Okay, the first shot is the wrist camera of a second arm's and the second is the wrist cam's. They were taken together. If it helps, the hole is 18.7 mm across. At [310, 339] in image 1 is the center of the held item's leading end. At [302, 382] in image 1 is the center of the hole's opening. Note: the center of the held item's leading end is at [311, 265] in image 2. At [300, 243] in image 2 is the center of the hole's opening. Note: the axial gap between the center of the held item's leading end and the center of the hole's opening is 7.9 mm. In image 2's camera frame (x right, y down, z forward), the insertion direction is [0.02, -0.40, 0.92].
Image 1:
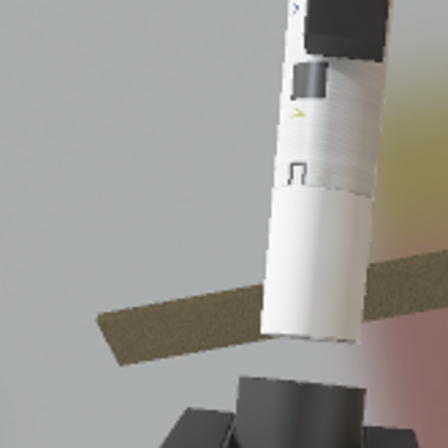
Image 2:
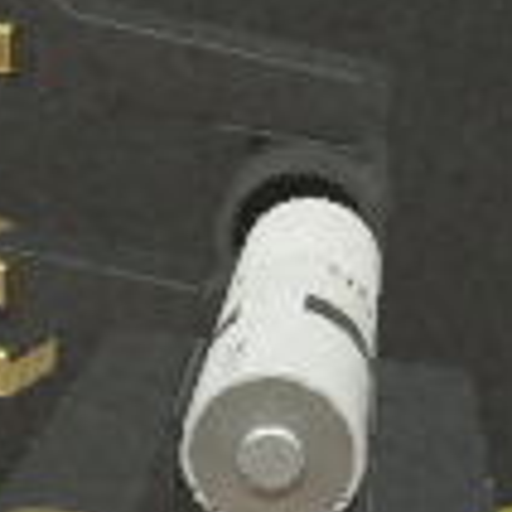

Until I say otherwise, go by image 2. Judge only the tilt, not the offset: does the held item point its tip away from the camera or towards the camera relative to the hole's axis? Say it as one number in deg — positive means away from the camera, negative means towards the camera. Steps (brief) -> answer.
If it were straight, the held item would be seen about 17° from end-on
It's seen about 17° from end-on
Its back end leans 17 - 17 = 0°
=> 0
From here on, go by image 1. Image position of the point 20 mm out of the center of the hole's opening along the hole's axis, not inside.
[313, 271]
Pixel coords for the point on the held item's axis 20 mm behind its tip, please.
[320, 229]
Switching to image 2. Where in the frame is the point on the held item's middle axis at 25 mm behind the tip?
[298, 325]
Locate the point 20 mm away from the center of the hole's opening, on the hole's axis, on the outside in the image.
[289, 287]
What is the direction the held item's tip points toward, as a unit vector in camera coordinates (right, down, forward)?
[0.02, -0.40, 0.92]
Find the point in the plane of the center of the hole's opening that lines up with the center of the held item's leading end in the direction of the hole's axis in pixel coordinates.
[314, 248]
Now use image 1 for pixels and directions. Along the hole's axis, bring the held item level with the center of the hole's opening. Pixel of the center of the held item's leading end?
[306, 382]
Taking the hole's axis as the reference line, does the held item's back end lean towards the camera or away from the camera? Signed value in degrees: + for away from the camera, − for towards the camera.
0
